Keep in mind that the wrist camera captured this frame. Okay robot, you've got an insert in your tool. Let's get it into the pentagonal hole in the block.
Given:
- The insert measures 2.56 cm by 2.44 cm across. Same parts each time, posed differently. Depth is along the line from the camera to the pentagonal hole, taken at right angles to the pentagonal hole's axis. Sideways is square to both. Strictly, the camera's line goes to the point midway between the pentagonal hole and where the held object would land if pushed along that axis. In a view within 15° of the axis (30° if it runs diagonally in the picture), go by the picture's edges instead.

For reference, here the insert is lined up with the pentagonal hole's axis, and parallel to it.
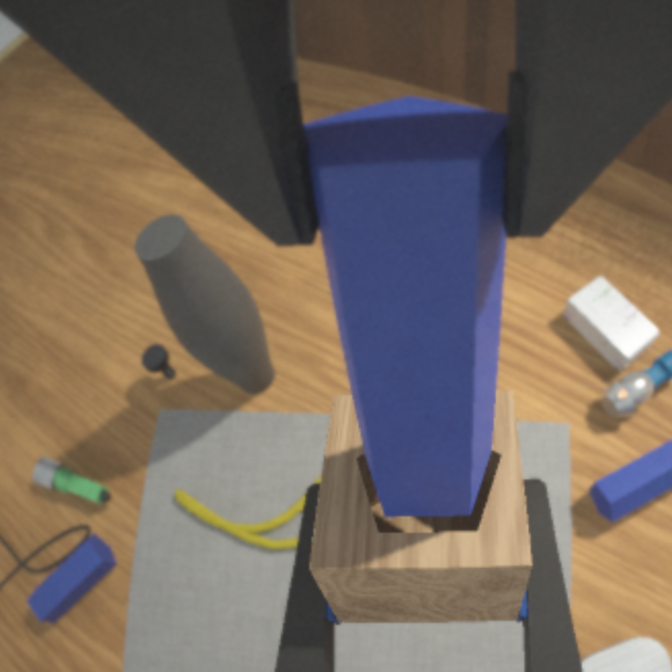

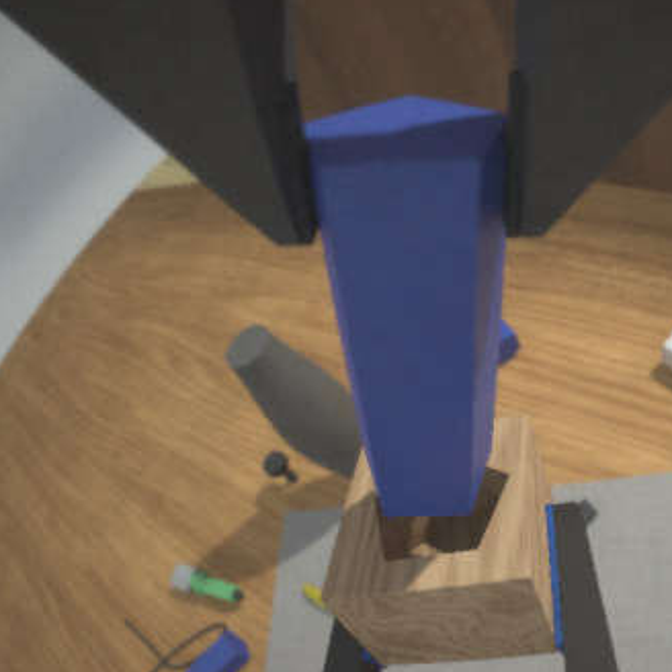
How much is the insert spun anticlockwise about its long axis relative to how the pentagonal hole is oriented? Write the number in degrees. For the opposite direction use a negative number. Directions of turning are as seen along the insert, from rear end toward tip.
4

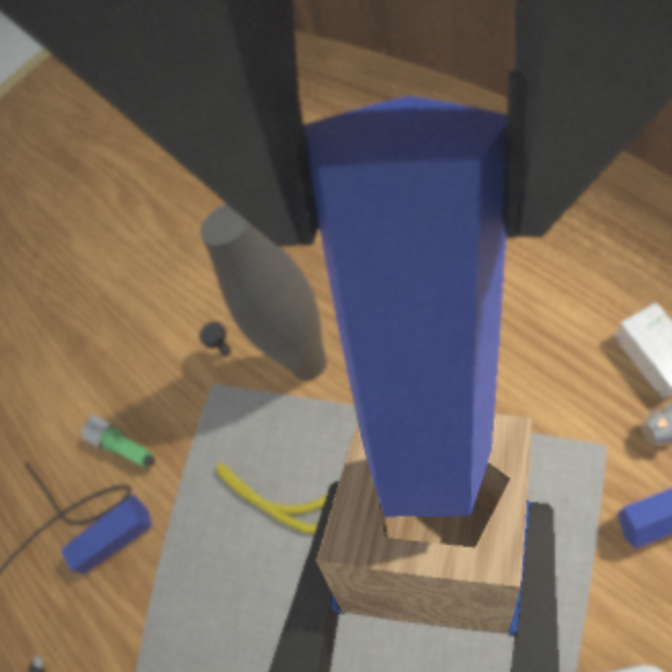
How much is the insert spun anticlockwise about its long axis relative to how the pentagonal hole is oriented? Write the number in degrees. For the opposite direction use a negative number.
9

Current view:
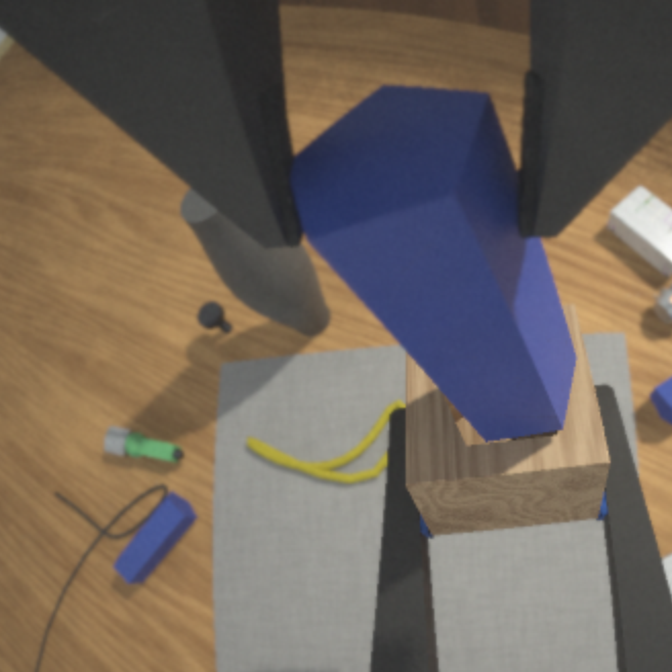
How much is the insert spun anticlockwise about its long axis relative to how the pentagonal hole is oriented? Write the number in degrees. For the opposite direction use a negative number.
-2

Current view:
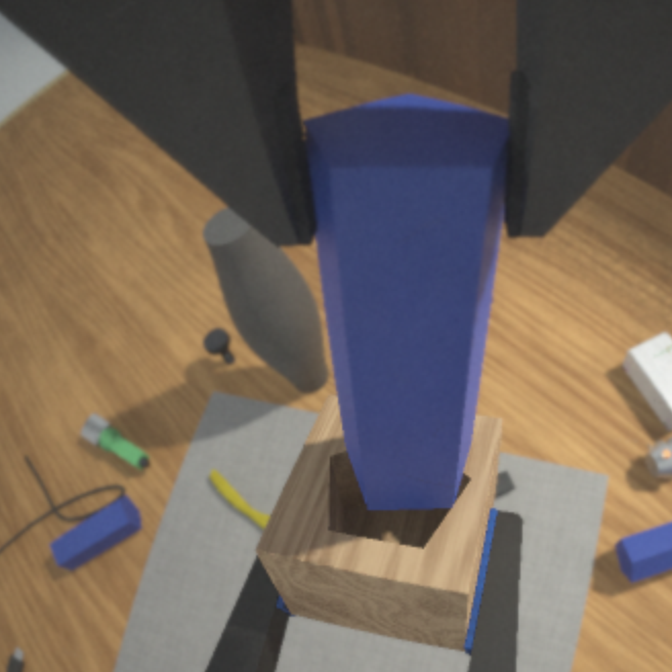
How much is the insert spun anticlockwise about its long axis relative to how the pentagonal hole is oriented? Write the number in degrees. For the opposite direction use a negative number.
16

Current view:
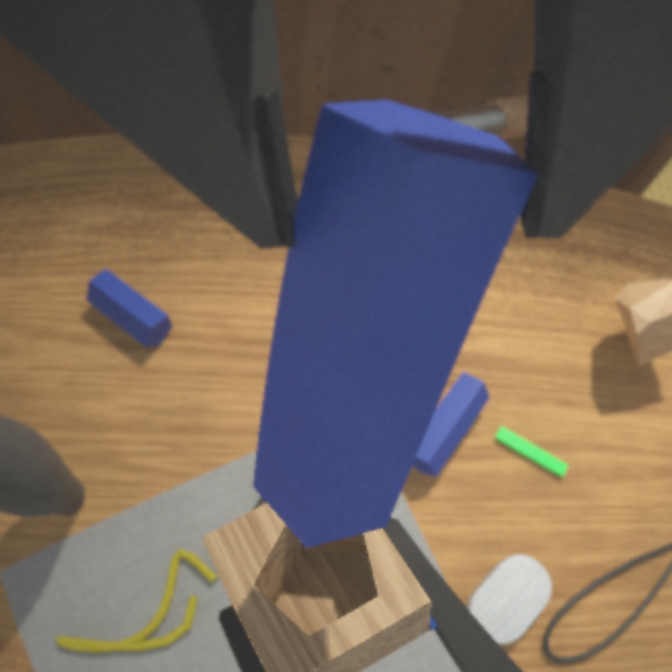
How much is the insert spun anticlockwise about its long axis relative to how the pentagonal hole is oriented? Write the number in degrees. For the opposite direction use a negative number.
-5

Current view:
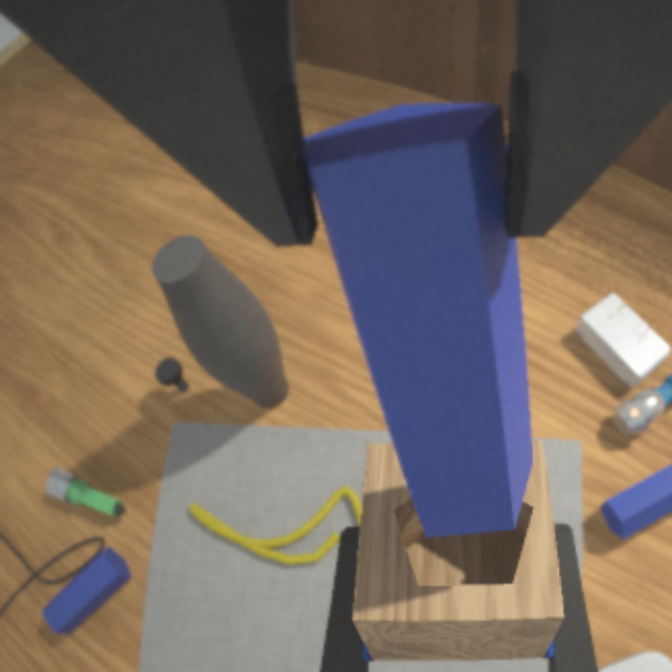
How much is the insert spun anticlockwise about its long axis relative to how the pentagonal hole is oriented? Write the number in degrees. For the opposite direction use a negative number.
0

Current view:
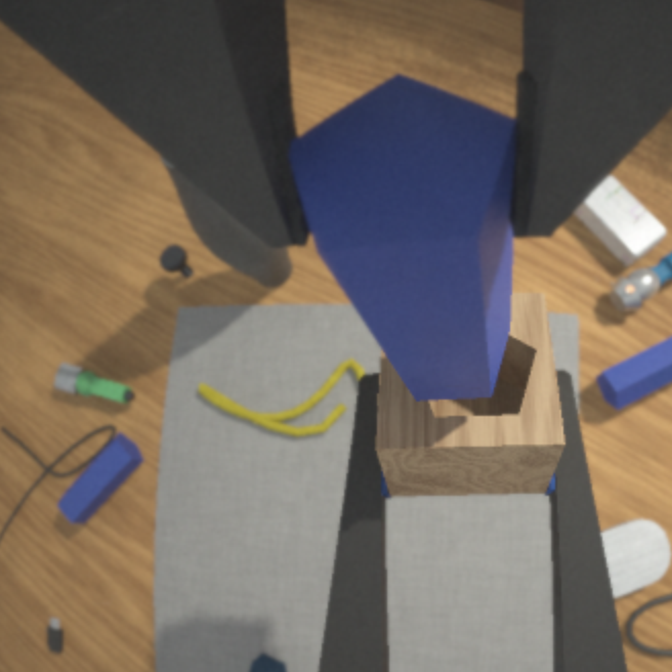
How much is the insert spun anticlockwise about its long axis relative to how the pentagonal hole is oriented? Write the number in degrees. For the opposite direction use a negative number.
0
